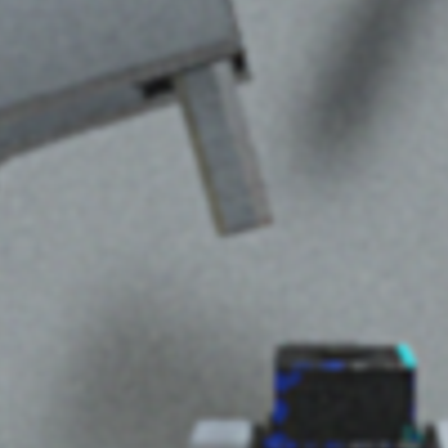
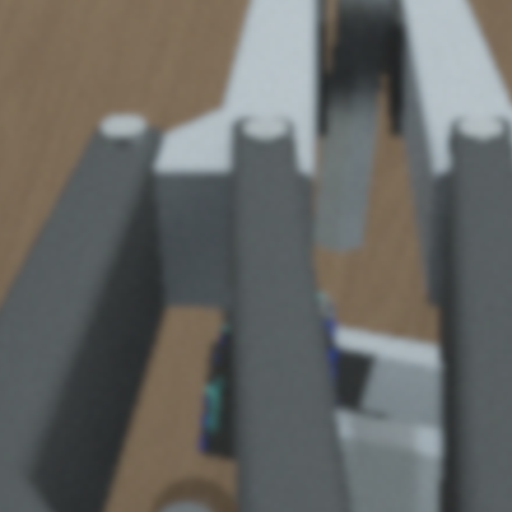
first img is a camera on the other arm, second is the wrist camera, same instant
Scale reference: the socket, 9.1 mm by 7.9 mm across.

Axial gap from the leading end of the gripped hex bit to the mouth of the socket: 1.96 cm
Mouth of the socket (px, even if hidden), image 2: [279, 313]
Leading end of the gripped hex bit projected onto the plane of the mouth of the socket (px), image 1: [247, 363]
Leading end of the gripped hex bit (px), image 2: [337, 239]
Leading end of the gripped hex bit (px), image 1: [246, 231]
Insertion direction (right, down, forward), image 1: [-0.01, 0.98, 0.21]
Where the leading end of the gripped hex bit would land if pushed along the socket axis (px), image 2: [321, 350]
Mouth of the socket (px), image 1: [343, 354]
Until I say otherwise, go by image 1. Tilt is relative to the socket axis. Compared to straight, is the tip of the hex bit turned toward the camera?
Yes
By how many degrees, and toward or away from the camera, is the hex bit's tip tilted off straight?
3 degrees, toward the camera.
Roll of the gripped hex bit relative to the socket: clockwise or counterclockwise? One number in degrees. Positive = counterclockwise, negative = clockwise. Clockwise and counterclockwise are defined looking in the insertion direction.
-2
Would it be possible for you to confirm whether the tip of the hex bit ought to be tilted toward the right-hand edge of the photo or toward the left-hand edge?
It ought to be tilted toward the left-hand edge.
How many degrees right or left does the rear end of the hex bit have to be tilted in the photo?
16° right.
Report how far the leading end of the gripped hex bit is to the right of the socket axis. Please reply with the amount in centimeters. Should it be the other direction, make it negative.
-1.45
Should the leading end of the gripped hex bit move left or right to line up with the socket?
Right
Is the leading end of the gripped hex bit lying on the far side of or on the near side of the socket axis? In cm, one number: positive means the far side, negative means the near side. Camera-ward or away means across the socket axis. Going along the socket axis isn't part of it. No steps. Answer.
-0.66
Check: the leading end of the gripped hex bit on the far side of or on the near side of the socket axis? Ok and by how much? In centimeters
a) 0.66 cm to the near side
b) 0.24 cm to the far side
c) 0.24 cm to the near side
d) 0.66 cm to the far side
a
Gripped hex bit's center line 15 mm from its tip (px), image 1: [218, 132]
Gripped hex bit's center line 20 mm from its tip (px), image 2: [349, 129]
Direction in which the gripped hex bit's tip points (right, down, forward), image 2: [-0.09, 0.93, 0.37]
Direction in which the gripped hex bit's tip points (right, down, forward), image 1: [0.27, 0.95, 0.15]
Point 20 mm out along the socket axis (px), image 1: [344, 225]
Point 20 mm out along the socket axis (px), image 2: [293, 205]
